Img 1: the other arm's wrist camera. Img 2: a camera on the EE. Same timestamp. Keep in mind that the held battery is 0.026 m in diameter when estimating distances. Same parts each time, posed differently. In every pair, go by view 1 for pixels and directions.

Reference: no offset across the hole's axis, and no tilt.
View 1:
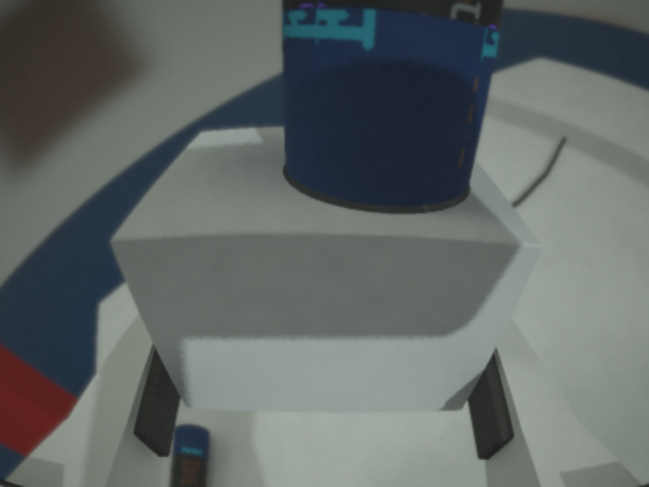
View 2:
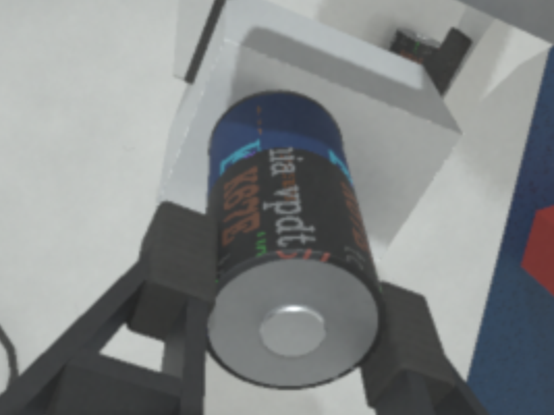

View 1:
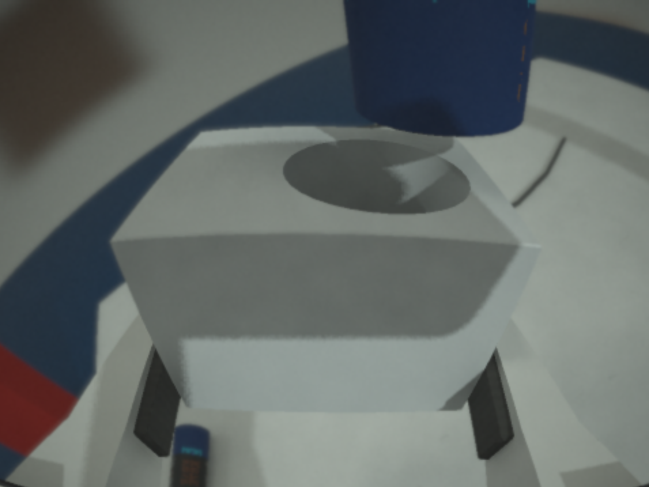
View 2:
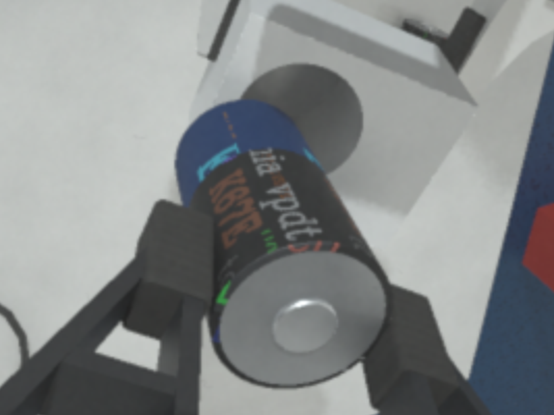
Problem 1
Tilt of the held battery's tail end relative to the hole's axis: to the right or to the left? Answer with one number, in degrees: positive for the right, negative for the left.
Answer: -7

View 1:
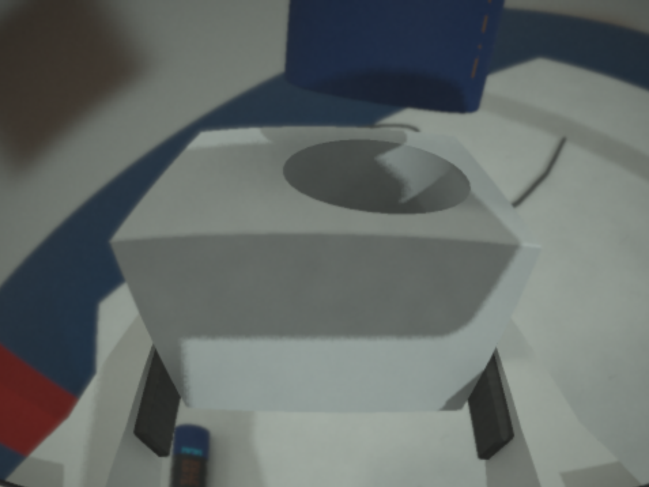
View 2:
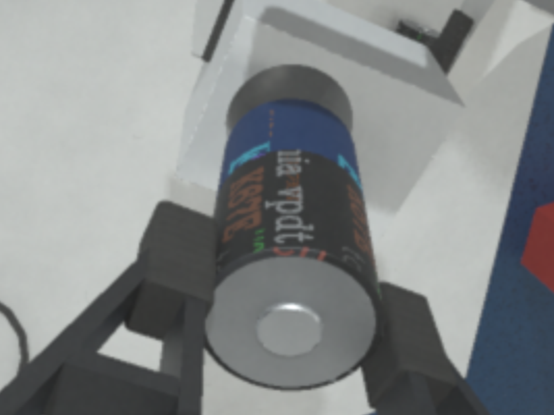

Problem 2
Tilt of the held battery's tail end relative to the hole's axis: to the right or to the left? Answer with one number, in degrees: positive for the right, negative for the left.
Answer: 4

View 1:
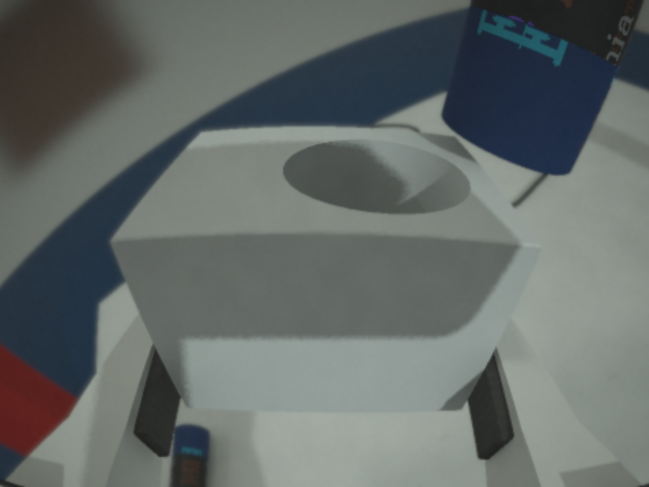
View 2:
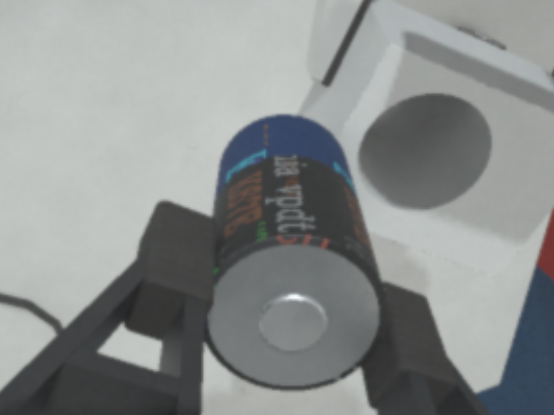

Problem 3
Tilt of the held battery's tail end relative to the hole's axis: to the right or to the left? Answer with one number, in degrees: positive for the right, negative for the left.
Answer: 6

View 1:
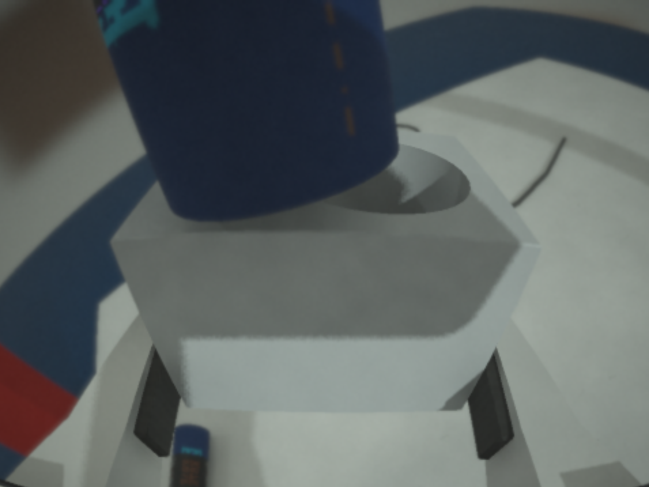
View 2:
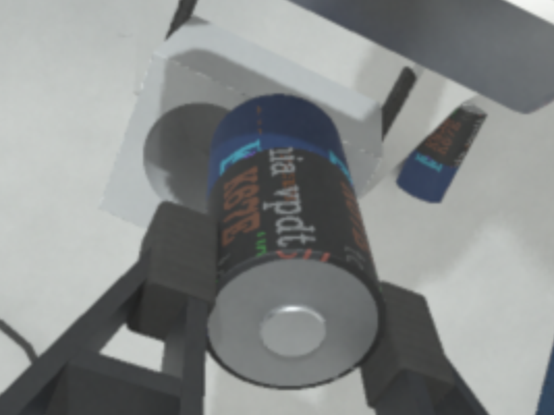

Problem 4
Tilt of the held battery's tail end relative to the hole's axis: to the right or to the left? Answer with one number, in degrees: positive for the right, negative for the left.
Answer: -11

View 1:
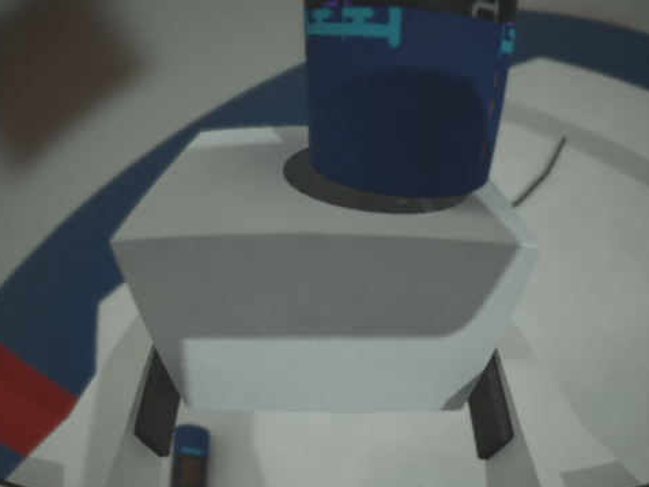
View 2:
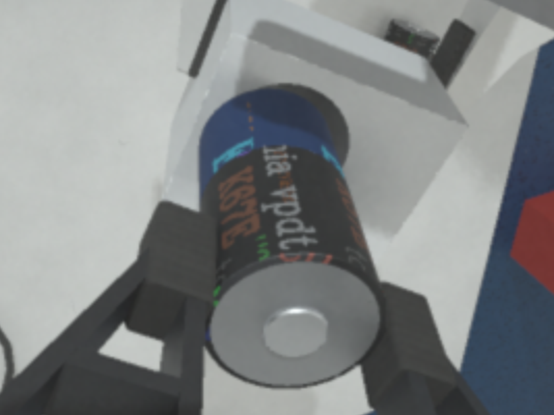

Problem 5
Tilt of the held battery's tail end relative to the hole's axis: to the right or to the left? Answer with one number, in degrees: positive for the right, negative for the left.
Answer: -2
